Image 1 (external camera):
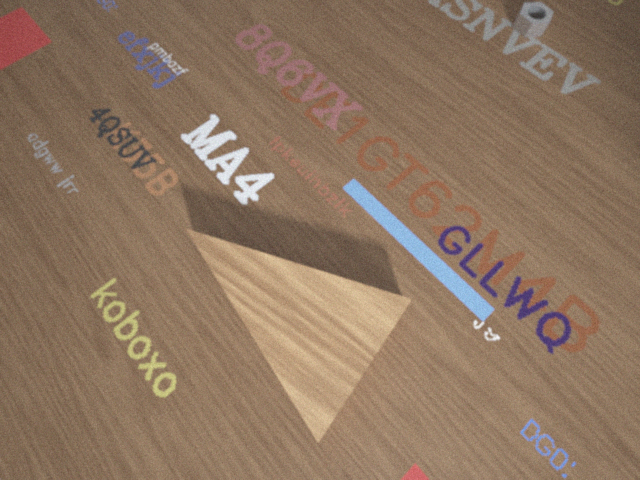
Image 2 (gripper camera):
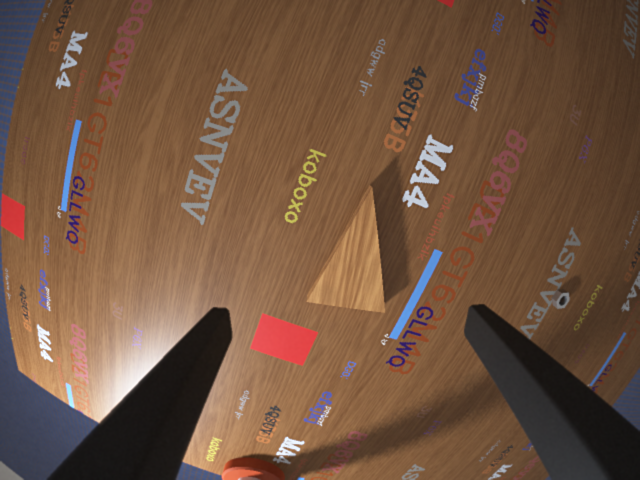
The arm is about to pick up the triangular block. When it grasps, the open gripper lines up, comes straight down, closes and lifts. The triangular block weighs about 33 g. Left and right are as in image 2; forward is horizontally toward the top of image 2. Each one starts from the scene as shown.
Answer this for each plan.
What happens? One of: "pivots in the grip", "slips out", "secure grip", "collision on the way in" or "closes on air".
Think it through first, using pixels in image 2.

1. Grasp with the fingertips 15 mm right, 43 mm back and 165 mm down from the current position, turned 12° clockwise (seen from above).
Open fingertips: (303, 258) and (396, 276)
Their height above the table: 8 mm
Way in: clear.
The fingers overlap it by 6 mm from their tips.
Width at the pads: 51 mm
Once gripped, the pads press on it about 20° from head-on.
Weight: about 33 g
Center of mass: (354, 267), 0 mm horizontally from the middle of where it's gripped
The pads can hold that.
Answer: secure grip

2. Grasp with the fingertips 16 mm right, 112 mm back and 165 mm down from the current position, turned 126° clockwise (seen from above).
Open fingertips: (324, 362) and (377, 302)
Their height above the table: 8 mm
Way in: a finger hits the triangular block at (383, 308).
Answer: collision on the way in

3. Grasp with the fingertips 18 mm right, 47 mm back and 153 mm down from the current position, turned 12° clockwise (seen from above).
Open fingertips: (307, 267) and (403, 284)
Their height above the table: 20 mm
Way in: clear.
Between the pads: nothing. They close 6 mm short of it.
Answer: closes on air
